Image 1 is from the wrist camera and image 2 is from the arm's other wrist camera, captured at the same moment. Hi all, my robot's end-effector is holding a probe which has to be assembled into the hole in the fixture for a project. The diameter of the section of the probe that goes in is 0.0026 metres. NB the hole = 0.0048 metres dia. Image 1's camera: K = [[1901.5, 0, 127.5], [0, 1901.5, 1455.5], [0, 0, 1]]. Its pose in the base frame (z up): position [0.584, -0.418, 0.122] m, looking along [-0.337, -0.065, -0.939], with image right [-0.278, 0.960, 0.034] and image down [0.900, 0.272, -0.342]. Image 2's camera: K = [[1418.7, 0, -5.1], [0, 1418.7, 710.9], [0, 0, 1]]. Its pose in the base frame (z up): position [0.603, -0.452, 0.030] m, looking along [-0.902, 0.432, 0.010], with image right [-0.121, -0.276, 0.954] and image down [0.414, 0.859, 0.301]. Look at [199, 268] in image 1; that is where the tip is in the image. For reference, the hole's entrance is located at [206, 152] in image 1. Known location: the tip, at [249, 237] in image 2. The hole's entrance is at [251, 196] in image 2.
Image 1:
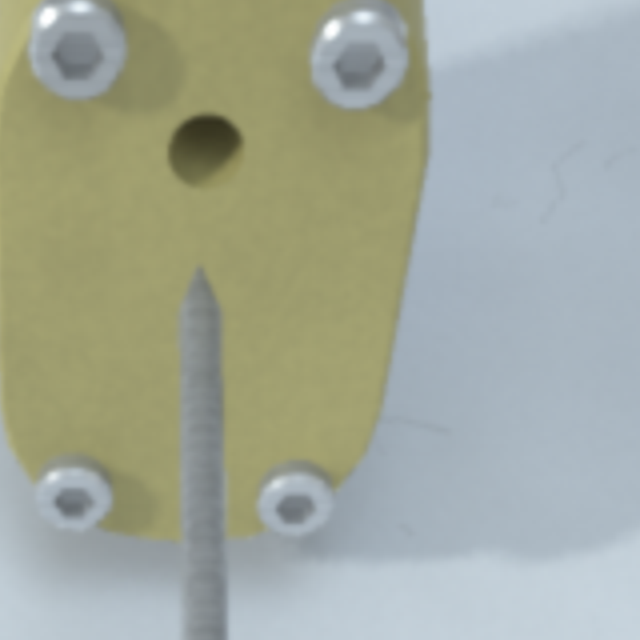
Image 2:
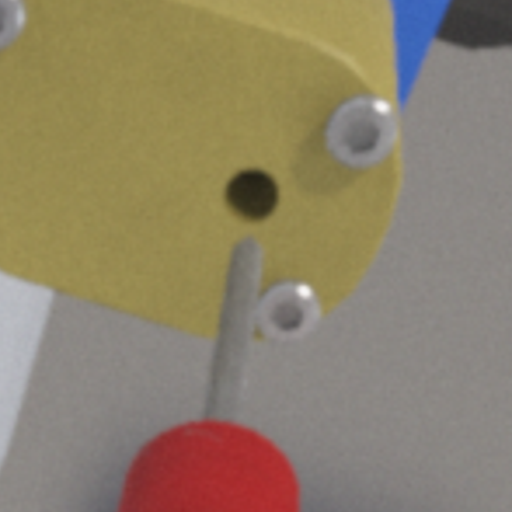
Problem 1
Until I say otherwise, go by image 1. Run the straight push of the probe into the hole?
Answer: Yes. It's lined up and straight, so push it straight in.
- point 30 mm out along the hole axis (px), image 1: [213, 523]
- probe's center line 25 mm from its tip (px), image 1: [204, 592]
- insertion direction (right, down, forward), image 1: [0.00, -0.94, 0.34]
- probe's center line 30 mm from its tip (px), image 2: [223, 414]
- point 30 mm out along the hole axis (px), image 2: [226, 350]
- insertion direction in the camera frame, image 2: [0.19, -0.64, 0.75]
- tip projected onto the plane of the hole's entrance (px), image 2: [256, 191]
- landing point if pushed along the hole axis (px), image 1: [197, 147]
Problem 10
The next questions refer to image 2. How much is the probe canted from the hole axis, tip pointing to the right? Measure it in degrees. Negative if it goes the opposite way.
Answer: 0
